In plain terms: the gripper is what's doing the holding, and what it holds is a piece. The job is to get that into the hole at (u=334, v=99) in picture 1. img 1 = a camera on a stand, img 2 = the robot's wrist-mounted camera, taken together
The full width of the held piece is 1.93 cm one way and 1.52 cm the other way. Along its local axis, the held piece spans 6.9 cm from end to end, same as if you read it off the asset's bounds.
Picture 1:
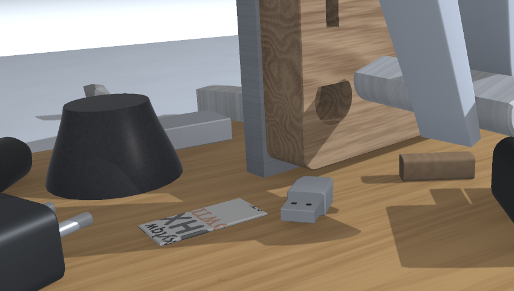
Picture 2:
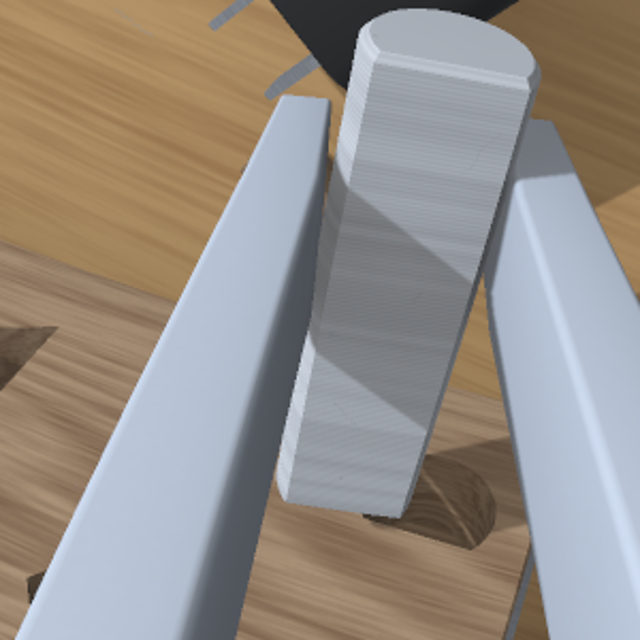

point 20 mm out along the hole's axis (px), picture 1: [372, 106]
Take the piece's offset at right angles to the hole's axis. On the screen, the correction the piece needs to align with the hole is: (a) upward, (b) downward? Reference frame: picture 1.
(b) downward
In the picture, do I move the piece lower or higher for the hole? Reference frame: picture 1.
Move it lower in the picture.
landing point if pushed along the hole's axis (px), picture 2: [339, 523]
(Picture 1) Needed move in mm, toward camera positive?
8.6 mm
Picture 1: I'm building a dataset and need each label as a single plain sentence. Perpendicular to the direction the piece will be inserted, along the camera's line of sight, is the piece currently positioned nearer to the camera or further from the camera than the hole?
It is positioned further from the camera.
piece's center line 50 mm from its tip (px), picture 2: [414, 199]
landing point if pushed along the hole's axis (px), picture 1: [353, 73]
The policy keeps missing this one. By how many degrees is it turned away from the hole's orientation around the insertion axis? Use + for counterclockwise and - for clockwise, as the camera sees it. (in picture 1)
17.0°
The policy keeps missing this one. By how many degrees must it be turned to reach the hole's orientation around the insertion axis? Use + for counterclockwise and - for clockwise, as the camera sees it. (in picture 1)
-17.0°
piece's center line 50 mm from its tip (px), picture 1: [476, 97]
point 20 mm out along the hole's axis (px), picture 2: [446, 416]
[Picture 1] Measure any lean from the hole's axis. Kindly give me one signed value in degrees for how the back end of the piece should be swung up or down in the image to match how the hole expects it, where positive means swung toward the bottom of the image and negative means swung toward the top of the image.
-2.9°
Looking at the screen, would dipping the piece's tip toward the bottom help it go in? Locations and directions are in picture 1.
Yes
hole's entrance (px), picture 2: [428, 504]
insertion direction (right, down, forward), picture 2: [-0.11, 0.87, 0.47]
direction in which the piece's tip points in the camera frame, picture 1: [-0.55, -0.23, 0.80]
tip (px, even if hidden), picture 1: [370, 76]
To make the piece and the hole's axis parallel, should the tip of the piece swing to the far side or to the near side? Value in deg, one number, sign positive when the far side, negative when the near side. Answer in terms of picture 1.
-4.1
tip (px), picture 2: [343, 485]
